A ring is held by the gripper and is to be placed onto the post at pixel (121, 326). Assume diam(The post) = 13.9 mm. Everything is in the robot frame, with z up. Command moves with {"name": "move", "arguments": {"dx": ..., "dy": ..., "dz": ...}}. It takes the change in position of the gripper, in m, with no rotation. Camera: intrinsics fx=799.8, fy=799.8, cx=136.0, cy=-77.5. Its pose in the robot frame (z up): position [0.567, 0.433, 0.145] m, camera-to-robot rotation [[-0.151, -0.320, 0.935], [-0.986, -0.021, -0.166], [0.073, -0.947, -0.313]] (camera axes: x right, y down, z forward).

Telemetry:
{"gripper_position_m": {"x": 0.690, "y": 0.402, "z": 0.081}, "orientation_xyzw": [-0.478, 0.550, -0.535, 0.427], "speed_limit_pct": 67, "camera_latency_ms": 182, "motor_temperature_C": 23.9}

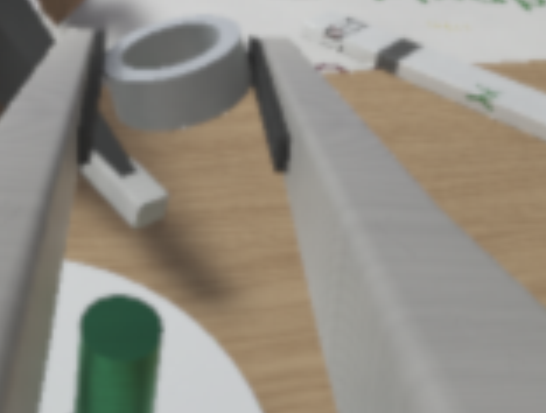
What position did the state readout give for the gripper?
{"x": 0.690, "y": 0.402, "z": 0.081}
